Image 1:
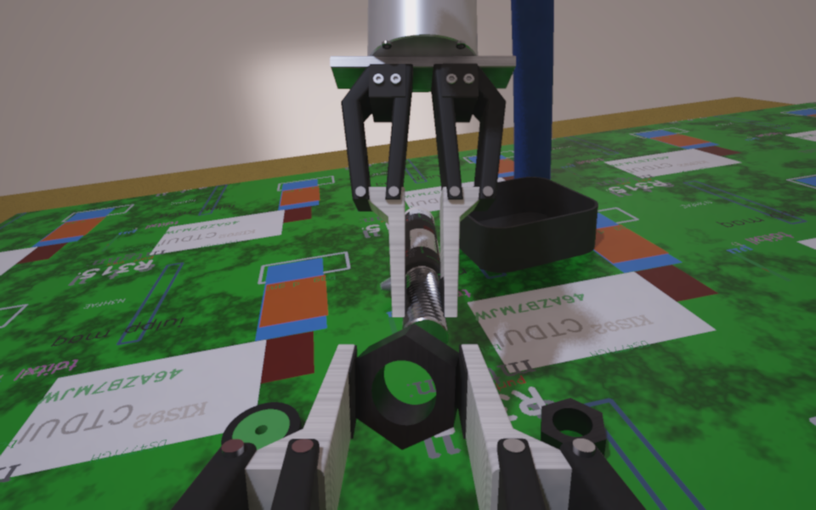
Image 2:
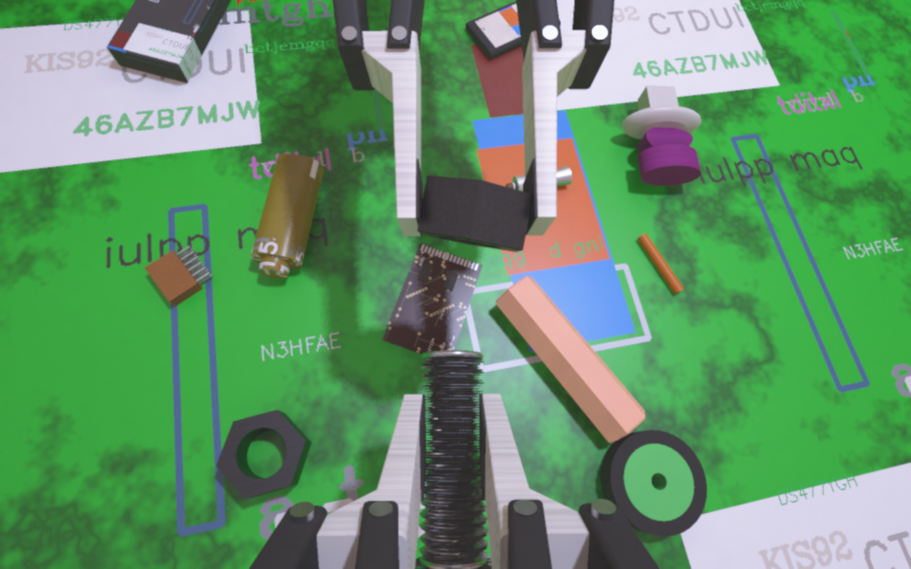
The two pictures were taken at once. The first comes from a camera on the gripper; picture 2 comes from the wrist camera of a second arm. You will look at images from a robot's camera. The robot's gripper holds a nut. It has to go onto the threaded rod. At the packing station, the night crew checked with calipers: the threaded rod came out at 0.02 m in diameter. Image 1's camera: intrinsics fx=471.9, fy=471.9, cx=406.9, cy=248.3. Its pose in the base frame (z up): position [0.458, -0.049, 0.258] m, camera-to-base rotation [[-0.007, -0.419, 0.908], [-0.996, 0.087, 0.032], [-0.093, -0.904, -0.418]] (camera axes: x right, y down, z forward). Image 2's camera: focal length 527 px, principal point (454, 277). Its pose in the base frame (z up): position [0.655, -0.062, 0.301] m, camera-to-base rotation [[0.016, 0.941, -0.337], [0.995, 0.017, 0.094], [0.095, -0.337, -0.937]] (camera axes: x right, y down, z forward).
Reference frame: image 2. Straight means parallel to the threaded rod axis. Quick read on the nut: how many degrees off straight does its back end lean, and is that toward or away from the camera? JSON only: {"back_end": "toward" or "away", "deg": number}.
{"back_end": "toward", "deg": 16.3}

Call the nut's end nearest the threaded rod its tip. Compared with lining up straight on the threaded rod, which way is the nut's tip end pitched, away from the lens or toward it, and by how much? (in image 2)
Away from the lens, 16.3°

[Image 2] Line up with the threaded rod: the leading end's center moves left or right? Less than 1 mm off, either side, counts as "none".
left

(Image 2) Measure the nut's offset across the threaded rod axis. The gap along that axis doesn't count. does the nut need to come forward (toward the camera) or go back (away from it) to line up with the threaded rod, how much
back, 5.6 mm

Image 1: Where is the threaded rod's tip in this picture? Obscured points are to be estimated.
(425, 338)

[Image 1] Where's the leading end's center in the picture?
(412, 375)

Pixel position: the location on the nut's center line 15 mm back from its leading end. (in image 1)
(404, 390)

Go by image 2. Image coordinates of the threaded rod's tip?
(452, 353)

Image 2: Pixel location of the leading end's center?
(469, 242)

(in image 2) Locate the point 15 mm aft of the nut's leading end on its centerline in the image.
(478, 195)

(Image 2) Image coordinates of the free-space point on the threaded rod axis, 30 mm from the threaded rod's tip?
(451, 260)

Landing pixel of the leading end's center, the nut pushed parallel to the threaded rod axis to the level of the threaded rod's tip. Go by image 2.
(471, 351)

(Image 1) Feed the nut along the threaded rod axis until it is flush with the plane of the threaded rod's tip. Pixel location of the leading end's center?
(412, 326)
